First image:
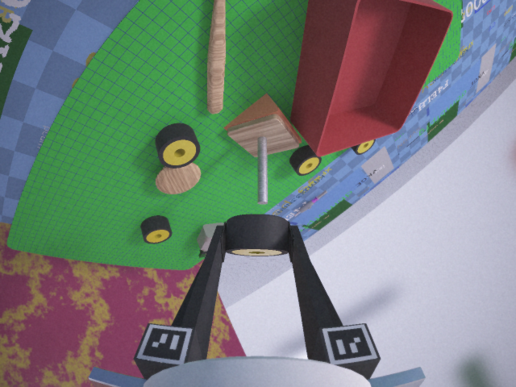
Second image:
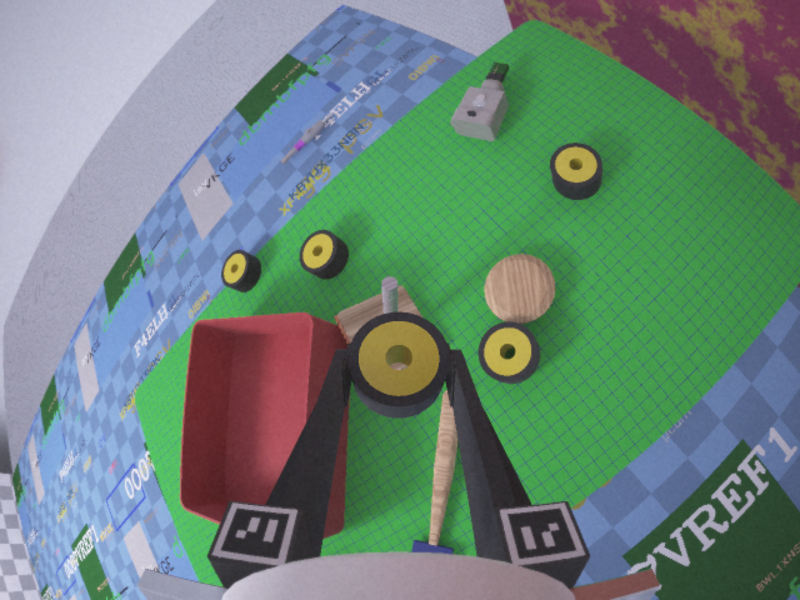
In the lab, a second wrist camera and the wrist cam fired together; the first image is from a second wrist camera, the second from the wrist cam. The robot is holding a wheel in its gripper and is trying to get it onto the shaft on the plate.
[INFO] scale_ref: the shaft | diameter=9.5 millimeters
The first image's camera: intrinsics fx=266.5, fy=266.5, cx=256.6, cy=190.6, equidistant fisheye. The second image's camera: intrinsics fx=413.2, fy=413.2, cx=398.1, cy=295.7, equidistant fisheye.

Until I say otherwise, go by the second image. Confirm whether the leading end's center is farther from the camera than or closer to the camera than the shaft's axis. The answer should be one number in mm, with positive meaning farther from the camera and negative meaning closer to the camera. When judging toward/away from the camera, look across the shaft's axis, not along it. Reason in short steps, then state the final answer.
The second image: leading end at (398, 374), shaft at (389, 283)
The first image: leading end at (257, 221), shaft at (262, 203)
Let g be the gap along the axis, d the offset away from the second image's camera, and s the offset to the right in the second image
s ≈ 3.2 mm
In the second image it looks -39.4 mm out along the axis: 0.54 g + 0.84 d - 0.01 s = -39.4
In the first image it looks 12.1 mm out along the axis: 0.96 g + 0.29 d = 12.1
Solving: g = 33.2 mm, d = -68.2 mm
Final answer: -68.2
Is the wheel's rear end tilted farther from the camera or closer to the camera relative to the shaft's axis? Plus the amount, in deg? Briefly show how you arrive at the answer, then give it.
If it were straight, the wheel would be seen about 20° from end-on
It's seen about 19° from end-on
Its rear end leans 20 - 19 = 1° closer to the camera, so its leading end points farther from the camera
Final answer: 1° closer
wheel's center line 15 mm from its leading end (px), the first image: (257, 244)
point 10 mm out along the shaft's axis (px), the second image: (389, 273)
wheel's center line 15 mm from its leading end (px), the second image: (398, 361)
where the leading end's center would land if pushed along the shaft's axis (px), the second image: (398, 396)
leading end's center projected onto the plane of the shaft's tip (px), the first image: (257, 174)
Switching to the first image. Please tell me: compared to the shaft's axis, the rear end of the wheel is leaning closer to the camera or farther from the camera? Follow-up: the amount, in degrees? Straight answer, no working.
1° closer
